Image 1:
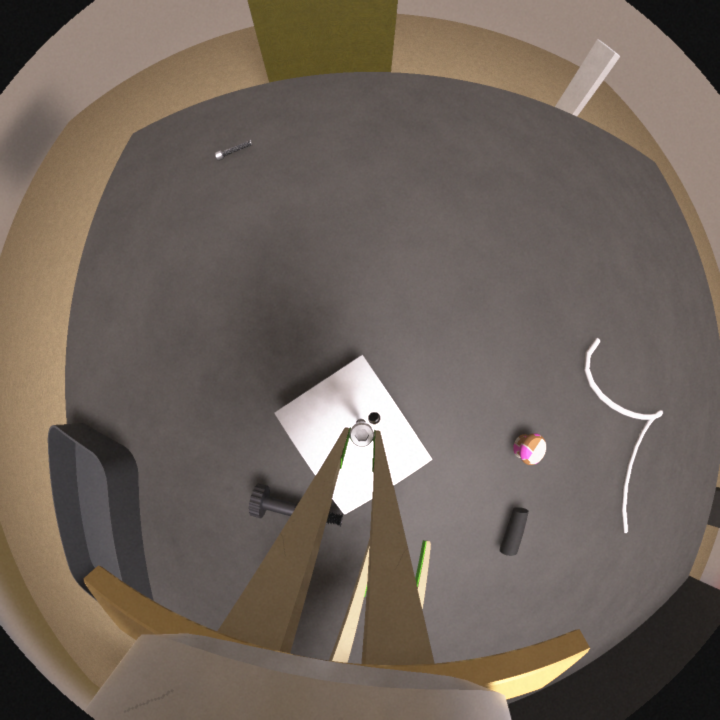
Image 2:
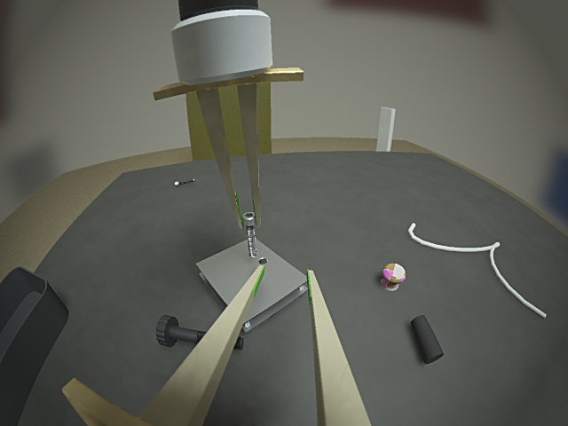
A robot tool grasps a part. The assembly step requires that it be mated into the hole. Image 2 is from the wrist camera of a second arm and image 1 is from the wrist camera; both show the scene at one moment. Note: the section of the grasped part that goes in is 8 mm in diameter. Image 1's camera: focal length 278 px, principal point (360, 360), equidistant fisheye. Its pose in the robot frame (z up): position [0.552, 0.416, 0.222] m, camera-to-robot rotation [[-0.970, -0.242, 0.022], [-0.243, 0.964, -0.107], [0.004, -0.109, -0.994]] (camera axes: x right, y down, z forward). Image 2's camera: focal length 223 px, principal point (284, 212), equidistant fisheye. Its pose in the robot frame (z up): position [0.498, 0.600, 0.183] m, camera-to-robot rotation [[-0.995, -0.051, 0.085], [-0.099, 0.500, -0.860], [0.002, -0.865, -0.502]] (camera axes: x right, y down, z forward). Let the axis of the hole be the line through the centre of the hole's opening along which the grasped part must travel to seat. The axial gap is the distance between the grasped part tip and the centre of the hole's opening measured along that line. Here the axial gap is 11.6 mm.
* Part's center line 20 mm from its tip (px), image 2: (251, 238)
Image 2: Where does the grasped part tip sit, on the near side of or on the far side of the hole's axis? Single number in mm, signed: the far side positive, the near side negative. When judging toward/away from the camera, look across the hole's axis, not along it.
-2.8
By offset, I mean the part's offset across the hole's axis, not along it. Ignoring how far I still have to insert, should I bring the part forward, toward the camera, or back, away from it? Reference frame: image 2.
I should bring it back.
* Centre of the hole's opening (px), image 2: (262, 261)
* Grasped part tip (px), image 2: (253, 255)
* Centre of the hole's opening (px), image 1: (374, 418)
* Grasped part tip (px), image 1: (361, 424)
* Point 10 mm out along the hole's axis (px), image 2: (262, 253)
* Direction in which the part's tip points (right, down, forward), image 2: [0.00, 0.86, 0.50]
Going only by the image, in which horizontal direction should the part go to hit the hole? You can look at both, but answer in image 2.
Rightward
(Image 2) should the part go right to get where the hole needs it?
yes
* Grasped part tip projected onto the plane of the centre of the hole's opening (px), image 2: (254, 263)
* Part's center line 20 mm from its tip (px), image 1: (361, 428)
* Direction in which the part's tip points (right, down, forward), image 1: [0.00, 0.11, 0.99]
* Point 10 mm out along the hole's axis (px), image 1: (375, 419)
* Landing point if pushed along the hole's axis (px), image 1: (361, 422)
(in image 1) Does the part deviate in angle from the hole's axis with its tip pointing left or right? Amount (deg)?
0°
